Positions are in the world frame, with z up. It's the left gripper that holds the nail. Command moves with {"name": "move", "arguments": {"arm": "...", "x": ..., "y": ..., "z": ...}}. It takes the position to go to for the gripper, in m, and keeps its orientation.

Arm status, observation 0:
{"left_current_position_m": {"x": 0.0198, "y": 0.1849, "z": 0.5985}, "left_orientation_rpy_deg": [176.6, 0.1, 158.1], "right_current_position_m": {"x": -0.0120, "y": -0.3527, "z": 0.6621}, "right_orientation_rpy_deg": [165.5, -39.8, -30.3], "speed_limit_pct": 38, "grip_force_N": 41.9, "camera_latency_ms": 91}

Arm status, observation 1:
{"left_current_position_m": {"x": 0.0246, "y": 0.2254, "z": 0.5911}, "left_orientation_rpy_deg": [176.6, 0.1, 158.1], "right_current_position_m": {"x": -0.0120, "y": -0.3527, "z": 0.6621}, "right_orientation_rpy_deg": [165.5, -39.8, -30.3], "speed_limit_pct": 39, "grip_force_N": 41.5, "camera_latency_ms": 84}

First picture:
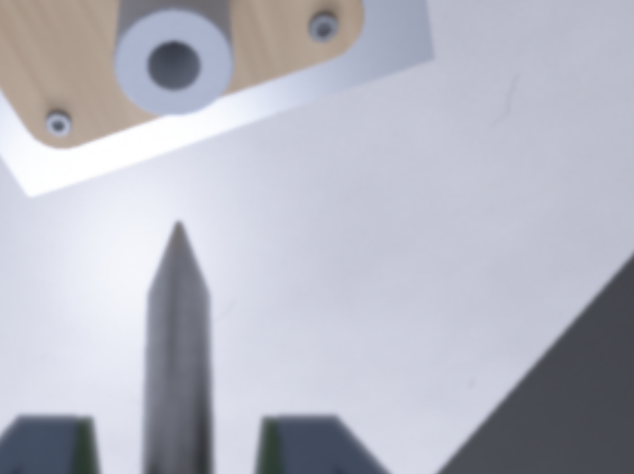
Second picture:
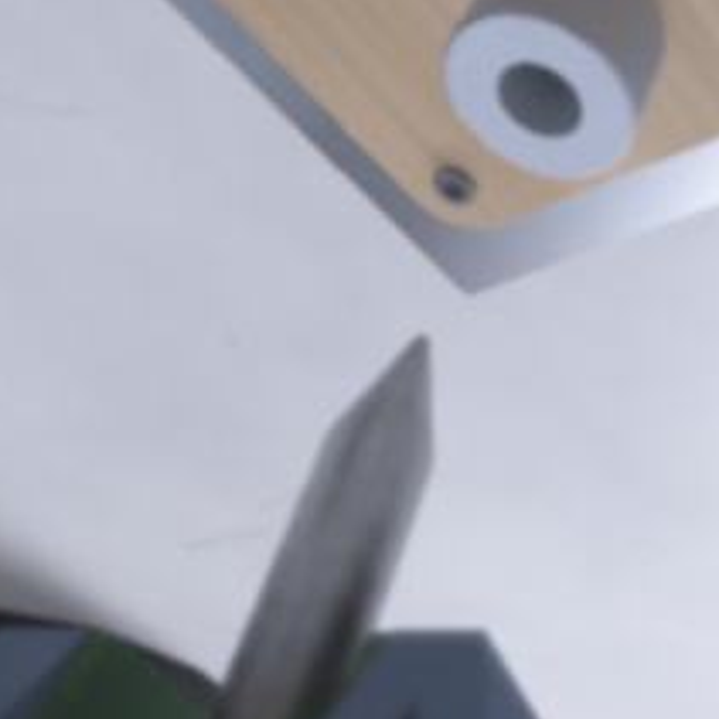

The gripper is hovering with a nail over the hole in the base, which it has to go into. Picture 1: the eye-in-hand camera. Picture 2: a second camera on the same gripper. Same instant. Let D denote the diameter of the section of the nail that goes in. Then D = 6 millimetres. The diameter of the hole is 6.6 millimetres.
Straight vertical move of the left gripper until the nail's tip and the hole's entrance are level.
{"name": "move", "arguments": {"arm": "left", "x": 0.0246, "y": 0.2254, "z": 0.5624}}
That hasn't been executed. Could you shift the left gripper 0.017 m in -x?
{"name": "move", "arguments": {"arm": "left", "x": 0.0076, "y": 0.2254, "z": 0.5911}}
